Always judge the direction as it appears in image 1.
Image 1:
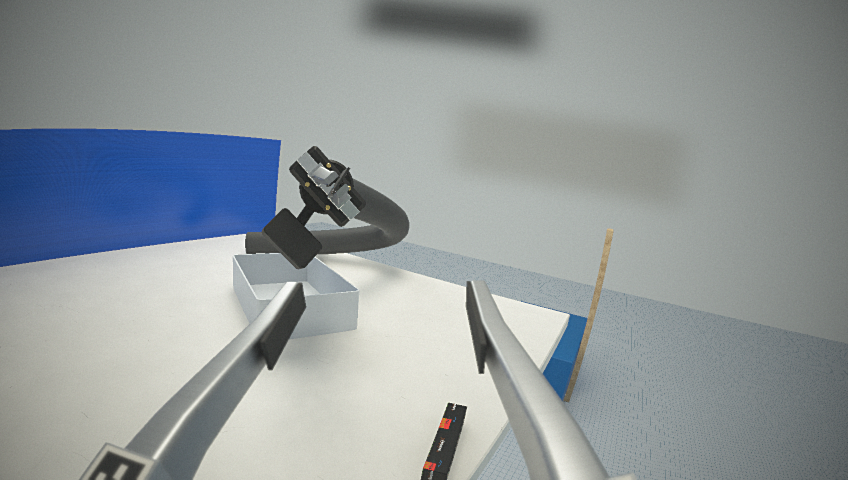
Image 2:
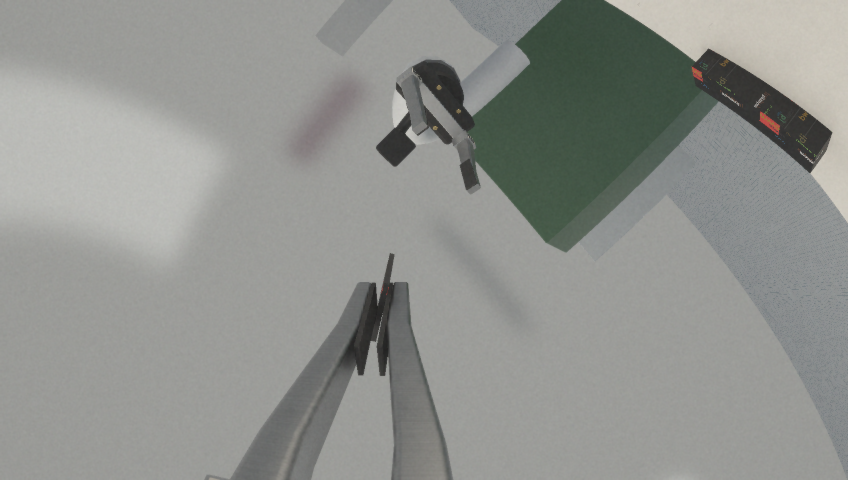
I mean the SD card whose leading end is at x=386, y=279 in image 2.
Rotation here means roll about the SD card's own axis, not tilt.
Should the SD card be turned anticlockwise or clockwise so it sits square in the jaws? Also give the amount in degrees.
Clockwise, 15.2°
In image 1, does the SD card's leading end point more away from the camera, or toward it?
Toward
